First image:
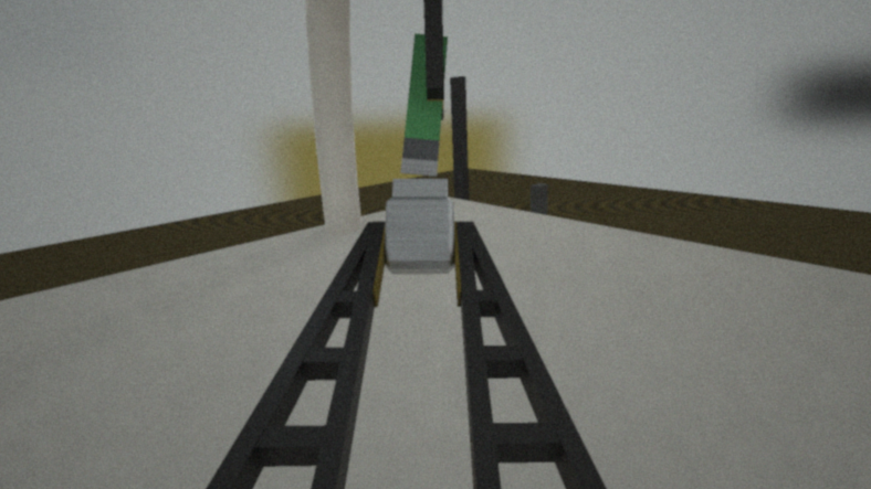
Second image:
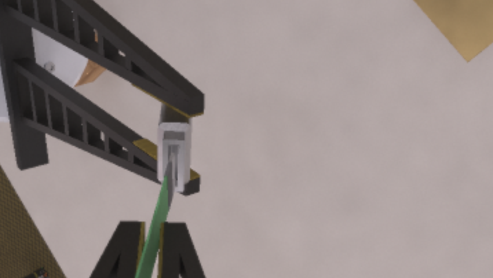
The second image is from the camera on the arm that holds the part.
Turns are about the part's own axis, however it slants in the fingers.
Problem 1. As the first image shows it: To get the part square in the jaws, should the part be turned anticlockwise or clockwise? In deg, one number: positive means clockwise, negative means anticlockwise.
-3
